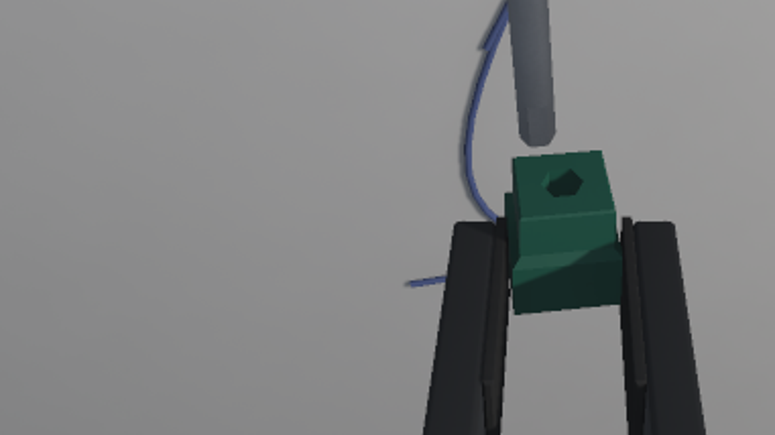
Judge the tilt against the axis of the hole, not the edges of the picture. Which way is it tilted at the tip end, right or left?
right
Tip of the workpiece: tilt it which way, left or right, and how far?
3° to the left
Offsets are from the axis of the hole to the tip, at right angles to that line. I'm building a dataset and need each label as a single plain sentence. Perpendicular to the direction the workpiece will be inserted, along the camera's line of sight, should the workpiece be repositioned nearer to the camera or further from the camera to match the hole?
It should be repositioned nearer to the camera.
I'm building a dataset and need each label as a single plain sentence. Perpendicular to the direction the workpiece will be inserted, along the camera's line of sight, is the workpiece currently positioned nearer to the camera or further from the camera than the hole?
It is positioned further from the camera.
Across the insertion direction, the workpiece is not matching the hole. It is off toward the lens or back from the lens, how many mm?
Back from the lens, 10 mm.
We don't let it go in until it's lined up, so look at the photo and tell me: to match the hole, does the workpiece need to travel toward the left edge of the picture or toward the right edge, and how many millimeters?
Toward the right edge, 4 mm
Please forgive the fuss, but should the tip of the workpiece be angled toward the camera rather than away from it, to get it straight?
Yes
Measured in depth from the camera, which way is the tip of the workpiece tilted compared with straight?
Away from the camera
